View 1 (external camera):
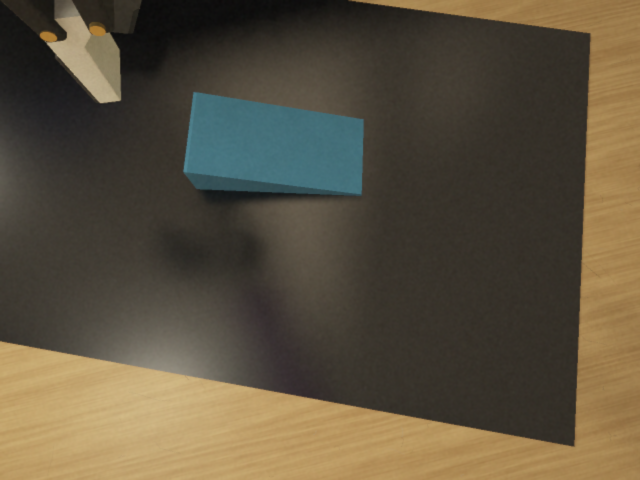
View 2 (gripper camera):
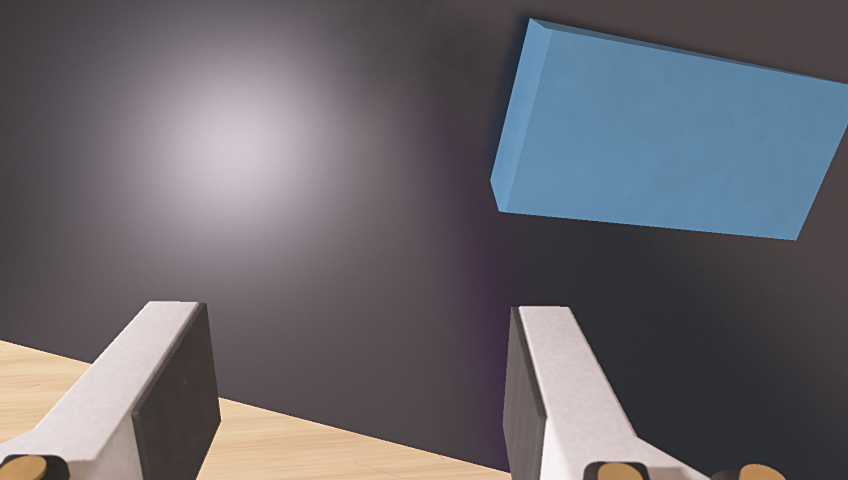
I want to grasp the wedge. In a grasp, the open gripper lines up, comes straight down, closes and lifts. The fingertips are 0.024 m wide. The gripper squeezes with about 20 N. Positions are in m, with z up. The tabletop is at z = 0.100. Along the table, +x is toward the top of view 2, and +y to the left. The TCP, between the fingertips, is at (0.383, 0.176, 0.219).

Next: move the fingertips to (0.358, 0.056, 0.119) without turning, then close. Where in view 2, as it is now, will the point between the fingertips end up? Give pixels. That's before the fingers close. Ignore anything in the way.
(765, 255)

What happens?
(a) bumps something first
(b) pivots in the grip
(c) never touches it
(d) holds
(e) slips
c

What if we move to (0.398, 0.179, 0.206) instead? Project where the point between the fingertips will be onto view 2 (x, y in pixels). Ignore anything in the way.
(345, 256)

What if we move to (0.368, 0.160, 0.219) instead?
(451, 437)

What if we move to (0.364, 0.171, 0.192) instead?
(395, 370)
